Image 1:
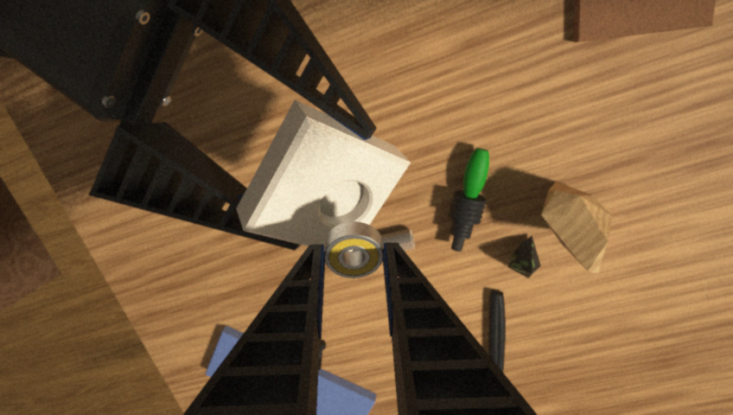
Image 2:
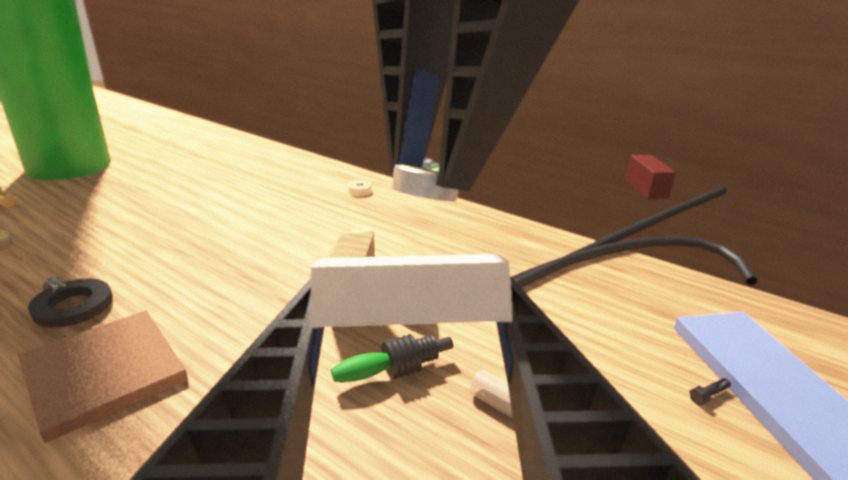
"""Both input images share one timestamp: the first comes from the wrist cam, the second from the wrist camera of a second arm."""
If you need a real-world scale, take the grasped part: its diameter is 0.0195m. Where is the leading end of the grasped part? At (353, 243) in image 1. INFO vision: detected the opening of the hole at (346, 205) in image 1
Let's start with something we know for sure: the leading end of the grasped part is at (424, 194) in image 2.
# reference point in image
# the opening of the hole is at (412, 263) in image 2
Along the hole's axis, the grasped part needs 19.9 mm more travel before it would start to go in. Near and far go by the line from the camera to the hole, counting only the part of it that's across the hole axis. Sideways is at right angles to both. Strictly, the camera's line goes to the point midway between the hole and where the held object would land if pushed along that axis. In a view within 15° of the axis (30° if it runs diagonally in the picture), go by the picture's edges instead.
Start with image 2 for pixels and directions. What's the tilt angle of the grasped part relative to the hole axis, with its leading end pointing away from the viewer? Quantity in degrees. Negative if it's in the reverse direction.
17
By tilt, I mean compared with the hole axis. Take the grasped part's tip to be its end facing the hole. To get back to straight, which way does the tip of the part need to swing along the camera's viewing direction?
Toward the camera
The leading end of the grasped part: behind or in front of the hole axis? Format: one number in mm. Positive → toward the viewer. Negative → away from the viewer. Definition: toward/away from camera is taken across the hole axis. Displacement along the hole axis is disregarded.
3.2
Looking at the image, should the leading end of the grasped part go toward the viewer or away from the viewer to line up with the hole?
Away
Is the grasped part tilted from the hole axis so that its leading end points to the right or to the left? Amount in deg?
Left, 12 degrees
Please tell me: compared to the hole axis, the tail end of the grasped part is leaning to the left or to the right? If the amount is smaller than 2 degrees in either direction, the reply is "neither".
Right
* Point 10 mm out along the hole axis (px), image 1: (356, 220)
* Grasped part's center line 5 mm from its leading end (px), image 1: (353, 253)
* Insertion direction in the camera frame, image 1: [-0.39, -0.55, 0.74]
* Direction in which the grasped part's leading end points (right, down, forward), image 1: [-0.04, -0.60, 0.80]
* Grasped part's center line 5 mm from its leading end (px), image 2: (427, 177)
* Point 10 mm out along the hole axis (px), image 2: (411, 229)
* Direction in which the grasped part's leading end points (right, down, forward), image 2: [-0.19, 0.96, 0.19]
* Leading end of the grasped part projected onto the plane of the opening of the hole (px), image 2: (425, 262)
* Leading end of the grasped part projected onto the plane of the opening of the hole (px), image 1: (334, 211)
